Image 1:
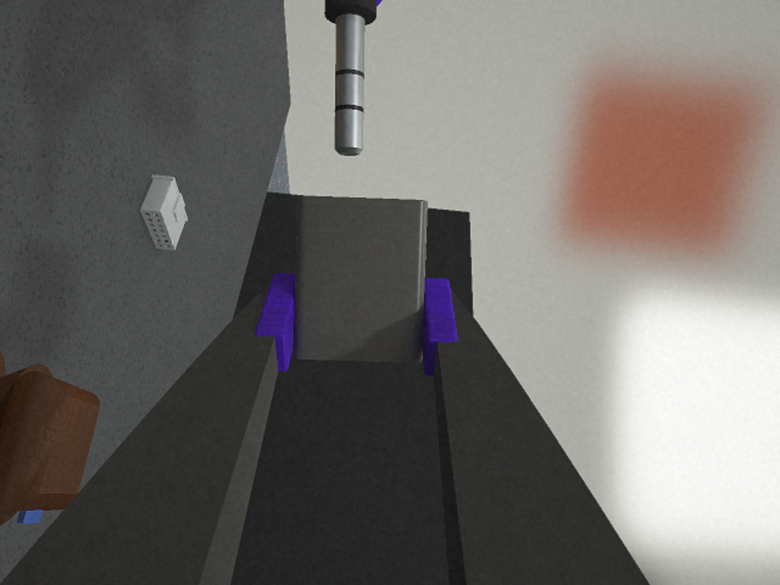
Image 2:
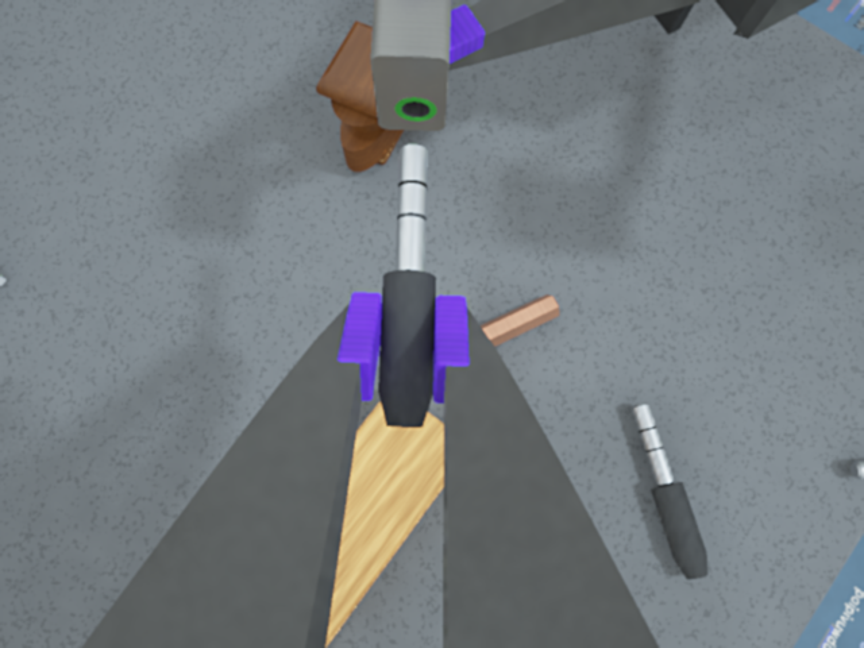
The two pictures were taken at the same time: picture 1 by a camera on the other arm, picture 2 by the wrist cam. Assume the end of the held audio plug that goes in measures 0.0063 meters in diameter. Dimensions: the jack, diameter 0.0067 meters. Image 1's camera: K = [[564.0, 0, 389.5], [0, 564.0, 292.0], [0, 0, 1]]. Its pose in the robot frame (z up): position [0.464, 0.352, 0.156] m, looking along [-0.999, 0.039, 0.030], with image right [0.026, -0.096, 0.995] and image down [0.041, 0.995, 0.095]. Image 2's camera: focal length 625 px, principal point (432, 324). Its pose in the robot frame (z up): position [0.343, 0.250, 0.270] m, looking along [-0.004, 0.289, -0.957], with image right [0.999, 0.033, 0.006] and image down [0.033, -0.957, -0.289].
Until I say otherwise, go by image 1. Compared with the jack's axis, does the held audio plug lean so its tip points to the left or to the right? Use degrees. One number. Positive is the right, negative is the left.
1

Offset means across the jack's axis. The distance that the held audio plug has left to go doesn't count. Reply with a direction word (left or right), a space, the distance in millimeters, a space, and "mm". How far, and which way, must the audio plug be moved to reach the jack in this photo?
left 1.2 mm

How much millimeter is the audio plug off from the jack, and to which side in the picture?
1.2 mm to the right
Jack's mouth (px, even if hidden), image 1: (341, 200)
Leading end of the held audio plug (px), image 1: (348, 154)
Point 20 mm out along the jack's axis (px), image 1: (344, 109)
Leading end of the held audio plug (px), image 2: (413, 148)
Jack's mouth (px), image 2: (415, 109)
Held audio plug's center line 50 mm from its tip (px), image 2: (406, 371)
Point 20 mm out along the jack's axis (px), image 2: (412, 190)
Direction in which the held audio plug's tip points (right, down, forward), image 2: [0.02, -0.98, 0.21]
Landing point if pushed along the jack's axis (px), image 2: (415, 106)
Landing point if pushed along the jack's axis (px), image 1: (347, 200)
